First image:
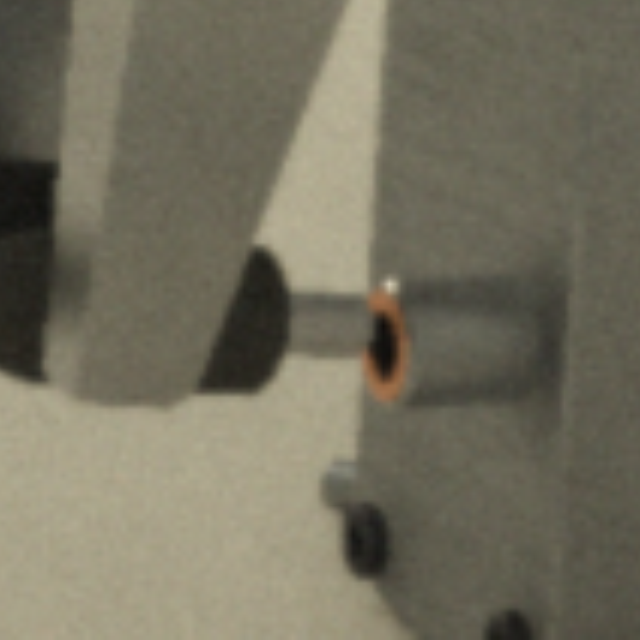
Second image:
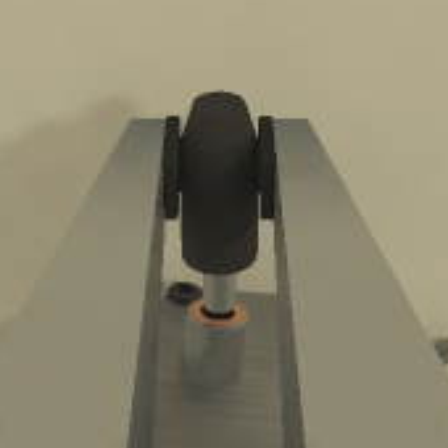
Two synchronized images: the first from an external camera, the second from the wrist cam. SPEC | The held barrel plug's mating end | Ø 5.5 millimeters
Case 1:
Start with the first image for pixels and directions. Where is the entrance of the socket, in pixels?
[383, 345]
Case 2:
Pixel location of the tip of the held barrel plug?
[362, 327]
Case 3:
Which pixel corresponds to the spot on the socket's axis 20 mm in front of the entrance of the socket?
[164, 361]
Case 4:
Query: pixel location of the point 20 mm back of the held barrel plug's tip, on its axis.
[158, 313]
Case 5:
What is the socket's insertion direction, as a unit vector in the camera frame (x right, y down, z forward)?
[0.90, 0.05, 0.43]
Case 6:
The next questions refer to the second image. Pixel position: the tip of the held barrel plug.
[219, 306]
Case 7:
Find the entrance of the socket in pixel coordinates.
[217, 311]
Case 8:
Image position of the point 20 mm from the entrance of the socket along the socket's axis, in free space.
[230, 205]
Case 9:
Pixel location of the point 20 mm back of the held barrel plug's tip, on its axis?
[219, 206]
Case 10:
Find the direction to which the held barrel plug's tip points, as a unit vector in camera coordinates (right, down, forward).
[0.00, 0.85, 0.52]
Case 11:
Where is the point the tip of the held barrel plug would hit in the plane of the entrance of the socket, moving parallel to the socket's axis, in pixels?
[218, 317]
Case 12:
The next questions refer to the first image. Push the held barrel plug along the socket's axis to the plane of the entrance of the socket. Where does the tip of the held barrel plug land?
[384, 325]
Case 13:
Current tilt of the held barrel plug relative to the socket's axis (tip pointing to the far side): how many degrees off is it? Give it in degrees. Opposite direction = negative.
8
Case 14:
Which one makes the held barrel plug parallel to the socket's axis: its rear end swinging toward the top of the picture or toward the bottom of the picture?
down
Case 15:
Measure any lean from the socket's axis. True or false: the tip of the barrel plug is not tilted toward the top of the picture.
True
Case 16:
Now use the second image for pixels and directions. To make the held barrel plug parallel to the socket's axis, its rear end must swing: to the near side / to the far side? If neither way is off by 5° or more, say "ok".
far side
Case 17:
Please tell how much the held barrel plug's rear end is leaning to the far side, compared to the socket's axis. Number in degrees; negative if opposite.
-9
